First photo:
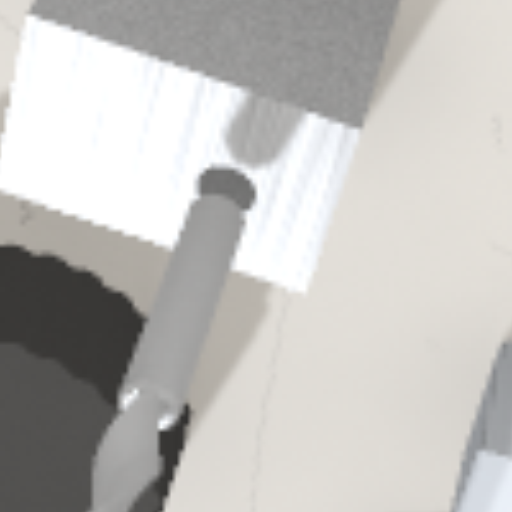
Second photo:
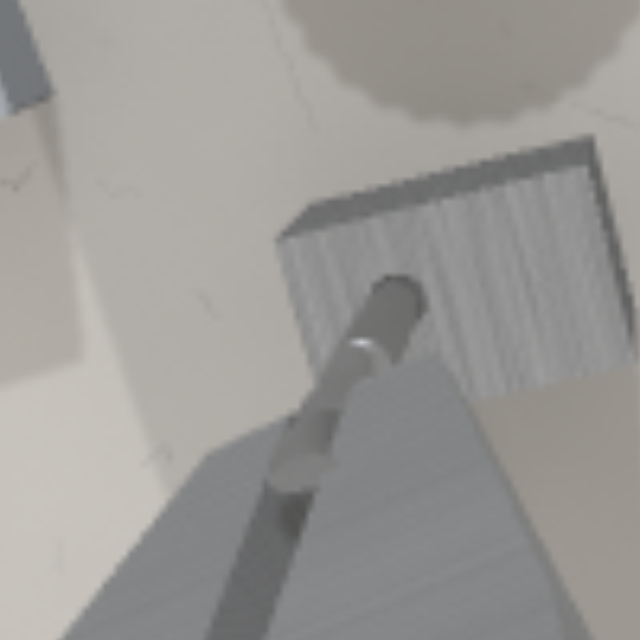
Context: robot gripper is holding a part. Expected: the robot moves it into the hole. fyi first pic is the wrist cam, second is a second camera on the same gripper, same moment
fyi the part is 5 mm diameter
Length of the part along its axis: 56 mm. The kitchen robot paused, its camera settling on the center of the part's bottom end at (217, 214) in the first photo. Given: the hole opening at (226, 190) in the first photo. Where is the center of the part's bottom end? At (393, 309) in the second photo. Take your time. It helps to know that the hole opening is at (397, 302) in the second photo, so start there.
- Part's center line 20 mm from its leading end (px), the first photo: (163, 366)
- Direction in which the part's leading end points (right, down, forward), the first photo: [0.17, -0.74, 0.65]
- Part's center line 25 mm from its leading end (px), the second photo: (359, 370)
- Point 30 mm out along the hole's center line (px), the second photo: (356, 376)
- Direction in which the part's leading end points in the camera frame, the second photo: [0.01, -0.29, 0.96]
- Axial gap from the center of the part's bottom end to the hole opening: 3.3 mm
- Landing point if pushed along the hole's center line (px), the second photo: (397, 302)
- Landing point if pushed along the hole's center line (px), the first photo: (226, 191)
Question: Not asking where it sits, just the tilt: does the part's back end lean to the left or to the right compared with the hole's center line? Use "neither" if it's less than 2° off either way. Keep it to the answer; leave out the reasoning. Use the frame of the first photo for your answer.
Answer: neither
